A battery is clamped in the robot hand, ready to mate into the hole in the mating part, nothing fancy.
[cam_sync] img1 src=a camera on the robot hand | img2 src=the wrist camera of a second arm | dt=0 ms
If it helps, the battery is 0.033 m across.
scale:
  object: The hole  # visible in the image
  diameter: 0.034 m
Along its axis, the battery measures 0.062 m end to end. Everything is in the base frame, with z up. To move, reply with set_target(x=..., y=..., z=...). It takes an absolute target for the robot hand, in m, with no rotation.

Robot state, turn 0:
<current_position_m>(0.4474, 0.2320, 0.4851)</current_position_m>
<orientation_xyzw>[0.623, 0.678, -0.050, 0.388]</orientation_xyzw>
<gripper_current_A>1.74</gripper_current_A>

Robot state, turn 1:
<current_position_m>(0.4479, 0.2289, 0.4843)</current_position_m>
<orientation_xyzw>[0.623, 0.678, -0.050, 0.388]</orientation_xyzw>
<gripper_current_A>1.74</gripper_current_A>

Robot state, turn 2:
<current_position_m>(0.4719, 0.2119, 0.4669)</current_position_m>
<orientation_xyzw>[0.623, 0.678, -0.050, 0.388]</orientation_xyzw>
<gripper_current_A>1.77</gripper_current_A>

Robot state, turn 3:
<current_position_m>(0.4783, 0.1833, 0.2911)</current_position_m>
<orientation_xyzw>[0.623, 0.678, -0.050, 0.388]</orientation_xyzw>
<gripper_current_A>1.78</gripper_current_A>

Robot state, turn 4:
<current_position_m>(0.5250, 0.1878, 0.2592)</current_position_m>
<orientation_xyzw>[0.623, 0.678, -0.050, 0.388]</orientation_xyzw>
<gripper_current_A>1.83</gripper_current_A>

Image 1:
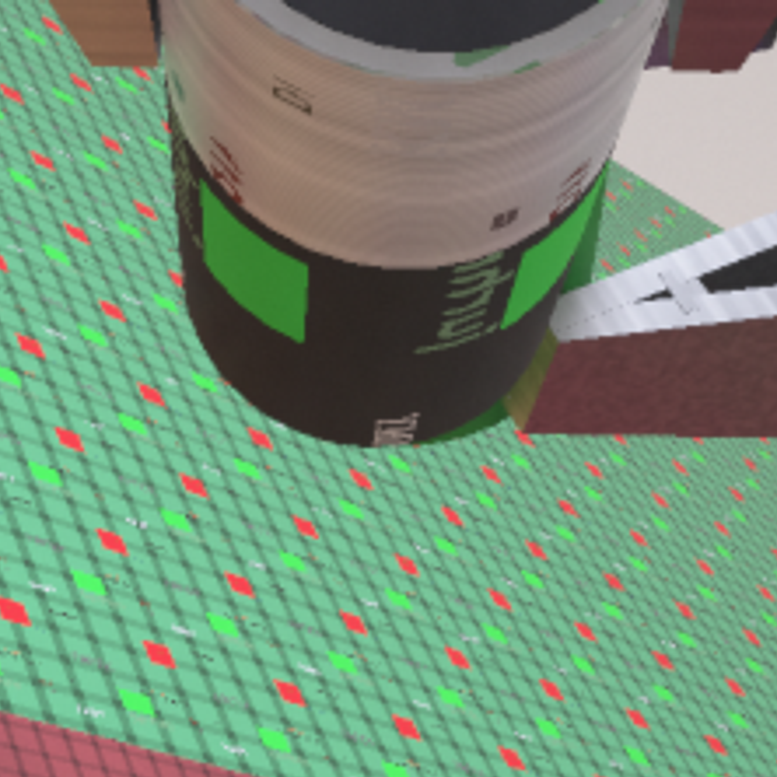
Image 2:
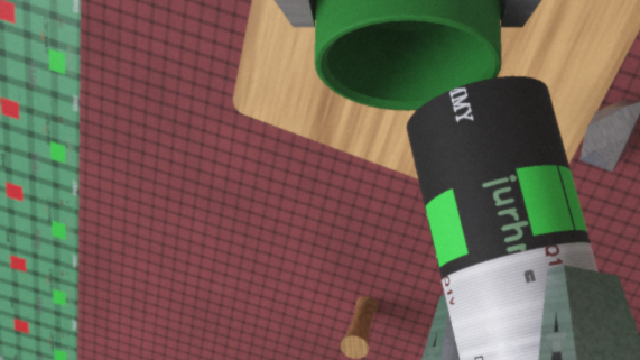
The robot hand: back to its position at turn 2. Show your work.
Now at (0.5250, 0.1878, 0.2592)
Move by (-0.0531, 0.0241, 0.2077)
x: 0.5250 - 0.0531 = 0.4719
y: 0.1878 + 0.0241 = 0.2119
z: 0.2592 + 0.2077 = 0.4669
=> set_target(x=0.4719, y=0.2119, z=0.4669)

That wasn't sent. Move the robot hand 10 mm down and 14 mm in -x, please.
set_target(x=0.5110, y=0.1878, z=0.2492)
